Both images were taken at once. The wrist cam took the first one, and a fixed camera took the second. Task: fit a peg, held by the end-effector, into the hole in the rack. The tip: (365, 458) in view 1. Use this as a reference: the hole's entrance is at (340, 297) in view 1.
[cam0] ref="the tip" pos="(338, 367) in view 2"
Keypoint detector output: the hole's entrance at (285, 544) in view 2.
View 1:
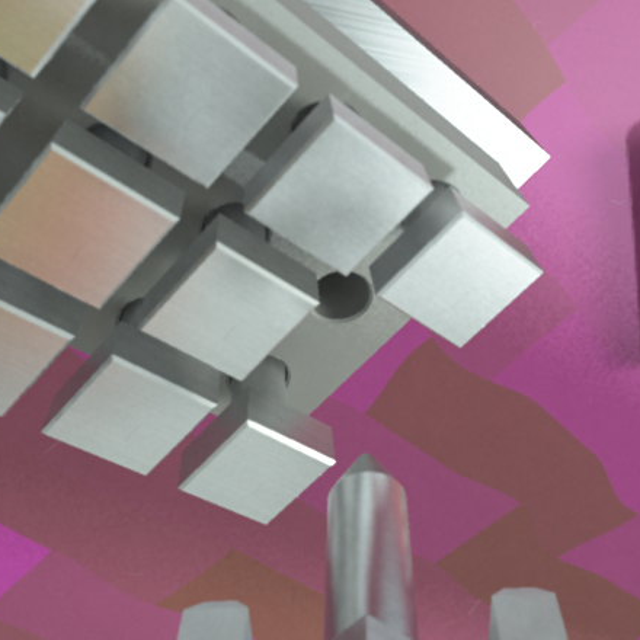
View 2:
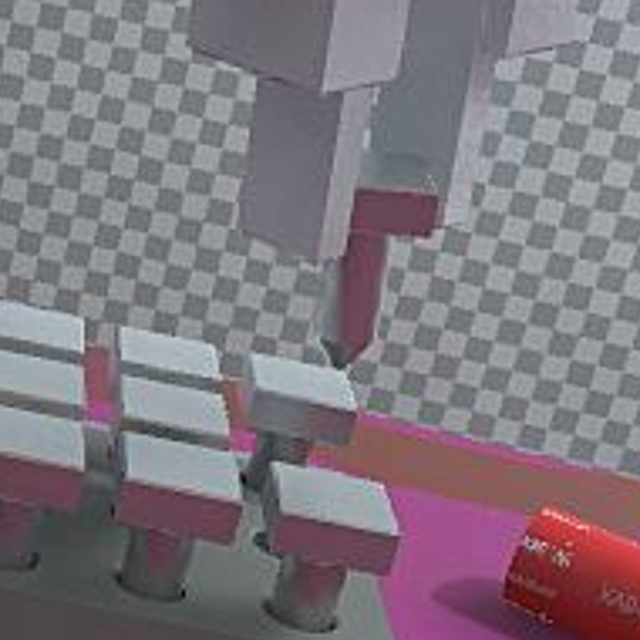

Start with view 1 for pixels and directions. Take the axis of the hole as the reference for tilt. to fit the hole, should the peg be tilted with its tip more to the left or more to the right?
left
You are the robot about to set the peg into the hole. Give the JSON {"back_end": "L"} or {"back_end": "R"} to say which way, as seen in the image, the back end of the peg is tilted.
{"back_end": "L"}
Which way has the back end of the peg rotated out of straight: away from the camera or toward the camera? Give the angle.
Toward the camera, 3°
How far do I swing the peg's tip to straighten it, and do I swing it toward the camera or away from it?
3°, toward the camera
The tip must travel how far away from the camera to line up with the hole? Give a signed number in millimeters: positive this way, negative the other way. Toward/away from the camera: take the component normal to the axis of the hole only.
-0.5
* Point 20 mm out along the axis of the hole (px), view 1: (354, 385)
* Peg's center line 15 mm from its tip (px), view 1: (369, 574)
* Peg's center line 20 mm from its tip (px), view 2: (358, 249)
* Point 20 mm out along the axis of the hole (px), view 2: (316, 434)
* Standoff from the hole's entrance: 32.0 mm
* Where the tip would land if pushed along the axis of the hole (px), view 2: (287, 545)
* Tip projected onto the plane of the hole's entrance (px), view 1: (340, 299)
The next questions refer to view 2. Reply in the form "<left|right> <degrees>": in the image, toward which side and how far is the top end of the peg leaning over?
left 6
